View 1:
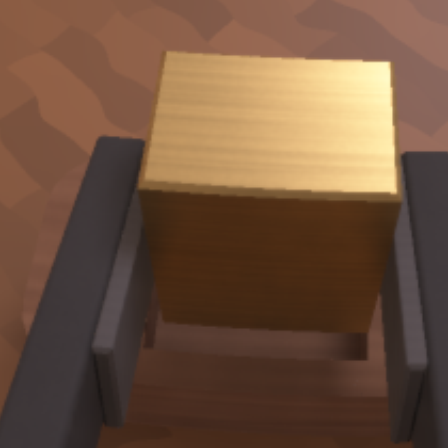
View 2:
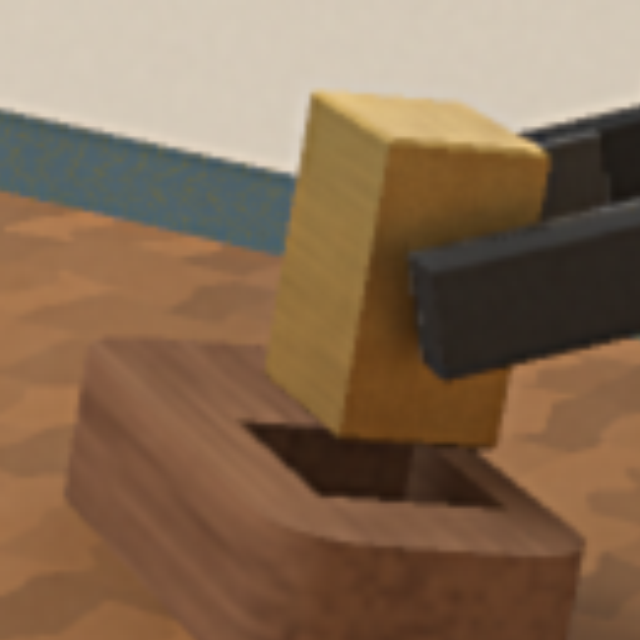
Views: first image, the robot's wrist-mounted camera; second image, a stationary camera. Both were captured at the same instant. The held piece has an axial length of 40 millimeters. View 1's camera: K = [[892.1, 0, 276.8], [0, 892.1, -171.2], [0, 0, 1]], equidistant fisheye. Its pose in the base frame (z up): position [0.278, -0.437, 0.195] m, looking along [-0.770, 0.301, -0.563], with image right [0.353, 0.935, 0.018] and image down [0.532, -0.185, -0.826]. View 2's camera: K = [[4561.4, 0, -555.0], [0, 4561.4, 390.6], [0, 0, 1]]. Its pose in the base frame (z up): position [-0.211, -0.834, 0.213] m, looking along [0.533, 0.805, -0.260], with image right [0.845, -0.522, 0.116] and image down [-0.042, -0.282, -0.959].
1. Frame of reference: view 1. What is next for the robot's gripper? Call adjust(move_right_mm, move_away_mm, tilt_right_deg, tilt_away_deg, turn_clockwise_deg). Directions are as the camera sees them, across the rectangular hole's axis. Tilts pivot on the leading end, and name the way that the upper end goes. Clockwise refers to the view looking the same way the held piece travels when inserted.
adjust(-1.5, 0.5, 0, 0, 0)
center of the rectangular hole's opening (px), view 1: [259, 285]
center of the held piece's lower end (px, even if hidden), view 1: [269, 270]
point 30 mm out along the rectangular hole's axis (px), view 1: [260, 189]
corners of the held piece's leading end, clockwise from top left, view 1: [183, 211], [361, 219], [362, 330], [169, 320]
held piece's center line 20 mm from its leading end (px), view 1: [271, 205]
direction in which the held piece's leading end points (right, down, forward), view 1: [-0.02, 0.83, 0.56]
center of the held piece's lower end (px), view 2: [377, 414]
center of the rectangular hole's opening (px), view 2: [369, 464]
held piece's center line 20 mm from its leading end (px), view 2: [402, 268]
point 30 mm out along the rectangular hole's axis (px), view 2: [408, 245]
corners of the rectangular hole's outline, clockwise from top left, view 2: [235, 420], [416, 434], [509, 510], [319, 496]
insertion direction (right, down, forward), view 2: [-0.12, 0.96, 0.26]
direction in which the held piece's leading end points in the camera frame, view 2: [-0.12, 0.96, 0.26]
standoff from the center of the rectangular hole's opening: 6.5 mm
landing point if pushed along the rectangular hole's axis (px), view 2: [368, 461]
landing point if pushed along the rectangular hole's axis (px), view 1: [268, 288]

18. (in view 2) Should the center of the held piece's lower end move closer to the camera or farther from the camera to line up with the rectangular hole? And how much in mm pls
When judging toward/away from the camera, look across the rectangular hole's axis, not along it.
1.5 mm closer

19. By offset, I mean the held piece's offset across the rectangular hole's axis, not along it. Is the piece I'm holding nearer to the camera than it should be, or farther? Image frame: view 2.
It's farther than it should be.
